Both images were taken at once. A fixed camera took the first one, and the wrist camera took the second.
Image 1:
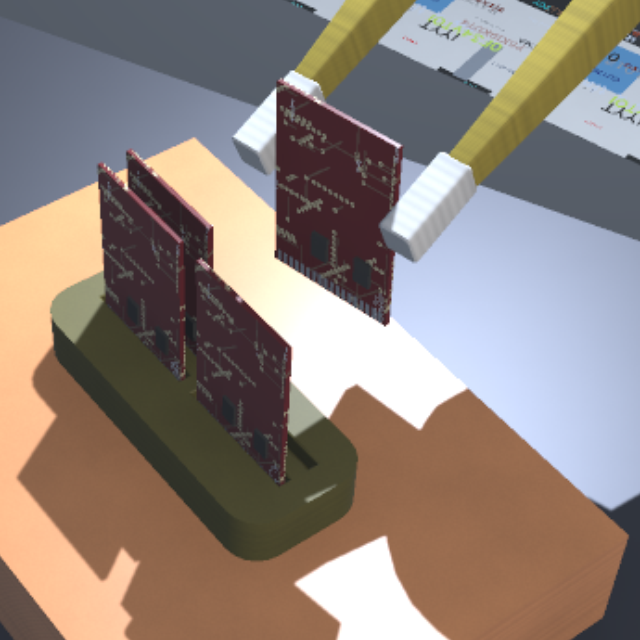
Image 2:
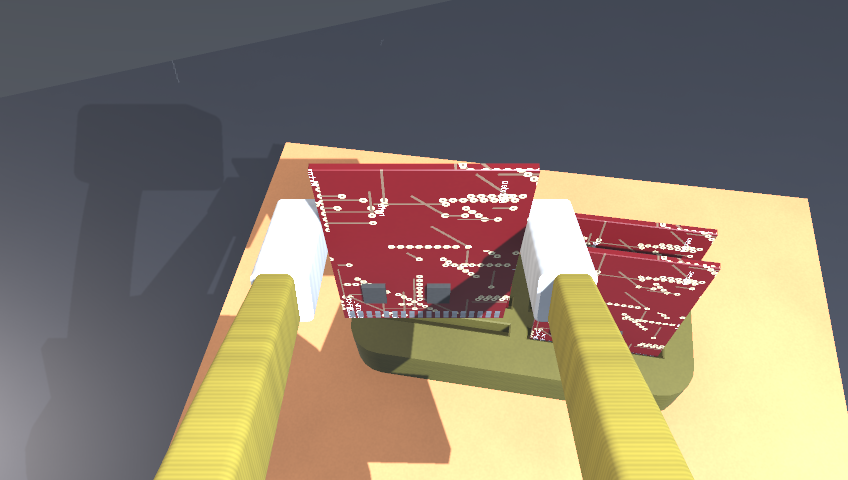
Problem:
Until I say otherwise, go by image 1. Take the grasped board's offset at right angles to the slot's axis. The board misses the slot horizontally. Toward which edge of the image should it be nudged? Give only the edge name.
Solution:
left
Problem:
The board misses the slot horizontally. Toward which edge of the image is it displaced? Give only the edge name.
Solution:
right
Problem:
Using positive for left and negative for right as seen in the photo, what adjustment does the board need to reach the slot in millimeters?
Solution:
+14.6 mm
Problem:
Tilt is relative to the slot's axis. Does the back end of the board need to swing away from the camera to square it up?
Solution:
No
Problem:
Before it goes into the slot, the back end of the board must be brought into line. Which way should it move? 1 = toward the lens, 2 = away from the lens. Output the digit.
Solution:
1
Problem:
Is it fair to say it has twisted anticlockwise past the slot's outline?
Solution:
Yes
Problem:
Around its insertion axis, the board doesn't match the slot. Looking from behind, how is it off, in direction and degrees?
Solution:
Counter-clockwise by 10°
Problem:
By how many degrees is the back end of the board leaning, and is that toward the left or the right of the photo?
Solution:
2°, toward the left.
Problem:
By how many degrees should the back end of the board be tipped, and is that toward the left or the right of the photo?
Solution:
2°, toward the right.
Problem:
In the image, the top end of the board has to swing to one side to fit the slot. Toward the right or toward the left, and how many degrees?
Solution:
Toward the right, 2°
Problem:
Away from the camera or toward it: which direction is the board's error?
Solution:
Away from the camera.
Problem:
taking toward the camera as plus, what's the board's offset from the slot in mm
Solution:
-10.3 mm
